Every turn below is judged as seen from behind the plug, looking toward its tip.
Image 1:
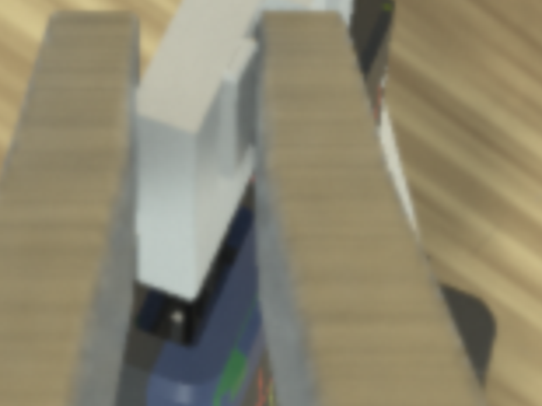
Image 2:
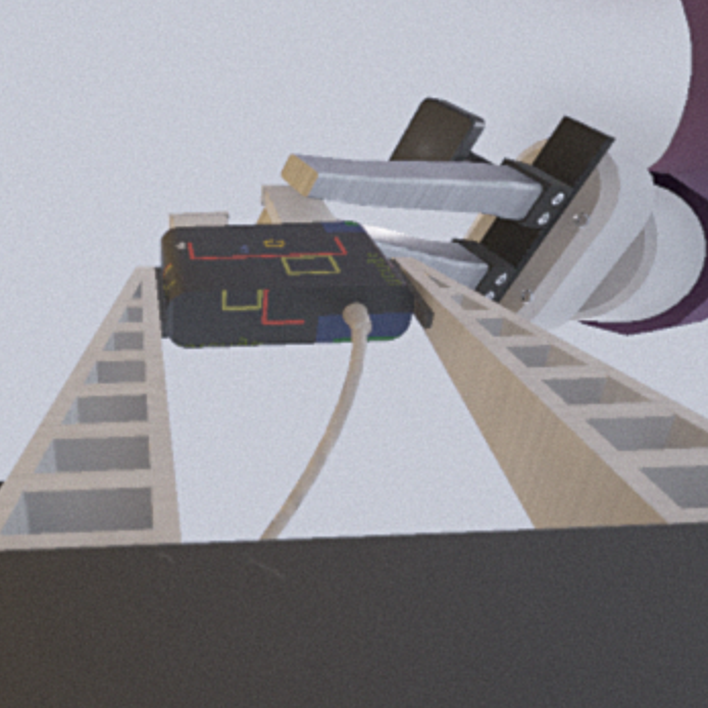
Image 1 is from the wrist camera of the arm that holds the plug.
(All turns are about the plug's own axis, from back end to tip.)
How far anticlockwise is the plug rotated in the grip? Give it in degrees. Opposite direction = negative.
-21.9

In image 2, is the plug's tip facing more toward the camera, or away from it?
Toward
